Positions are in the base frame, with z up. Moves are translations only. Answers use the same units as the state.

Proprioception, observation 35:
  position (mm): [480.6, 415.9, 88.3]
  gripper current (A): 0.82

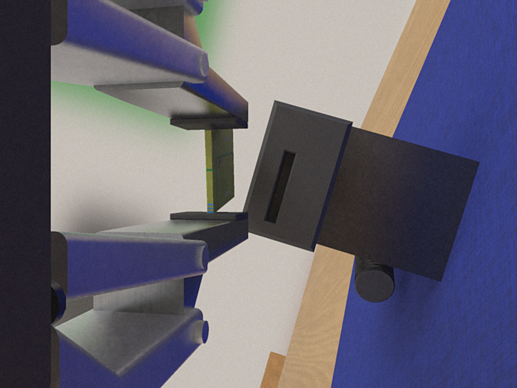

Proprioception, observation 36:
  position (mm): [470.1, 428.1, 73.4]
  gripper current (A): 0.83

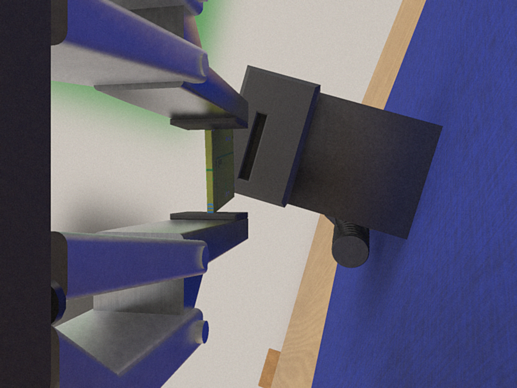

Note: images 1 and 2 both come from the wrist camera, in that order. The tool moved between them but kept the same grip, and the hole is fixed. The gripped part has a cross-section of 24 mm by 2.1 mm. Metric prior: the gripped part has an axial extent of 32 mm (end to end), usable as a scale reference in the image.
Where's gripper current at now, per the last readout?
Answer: 0.83 A
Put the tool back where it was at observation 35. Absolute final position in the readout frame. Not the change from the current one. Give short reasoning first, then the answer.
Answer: Now at [470.1, 428.1, 73.4]
Move by [10.5, -12.2, 14.9]
x: 470.1 + 10.5 = 480.6
y: 428.1 - 12.2 = 415.9
z: 73.4 + 14.9 = 88.3
So: [480.6, 415.9, 88.3]
